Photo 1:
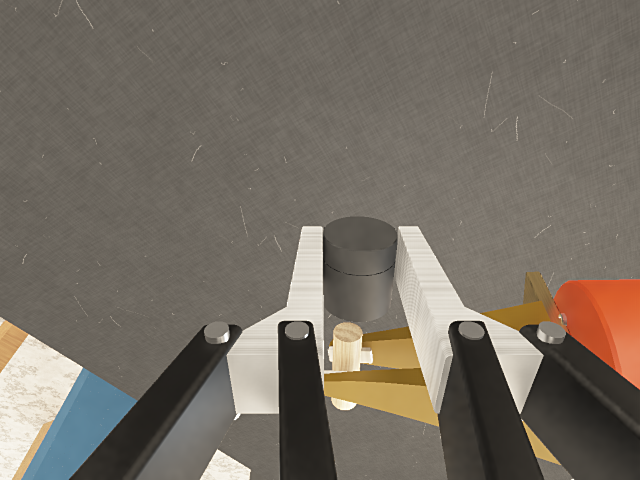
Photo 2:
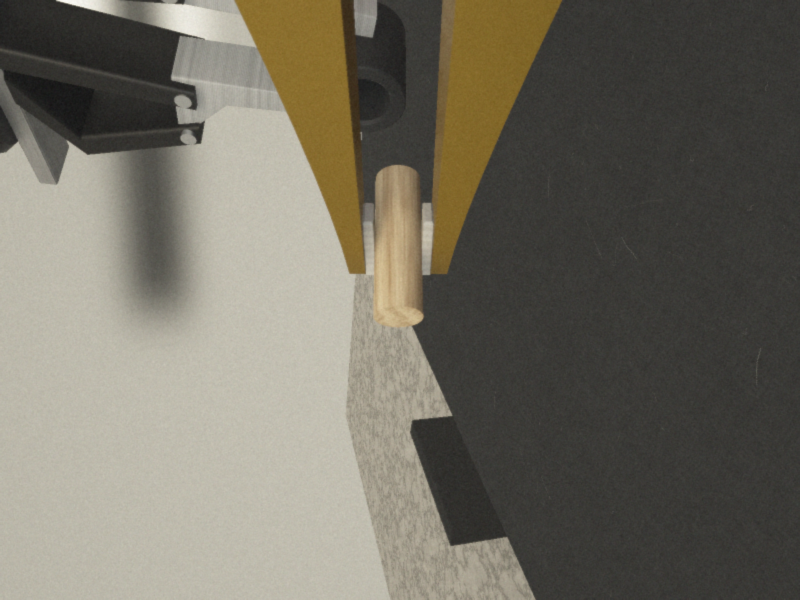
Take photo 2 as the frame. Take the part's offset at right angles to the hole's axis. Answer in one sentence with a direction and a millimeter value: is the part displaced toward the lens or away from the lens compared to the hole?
It is displaced 3.0 mm away from the lens.

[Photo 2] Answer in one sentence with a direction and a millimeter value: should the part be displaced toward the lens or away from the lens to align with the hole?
It should be displaced 3.0 mm toward the lens.

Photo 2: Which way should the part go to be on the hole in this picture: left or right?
left

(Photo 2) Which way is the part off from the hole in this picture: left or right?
right
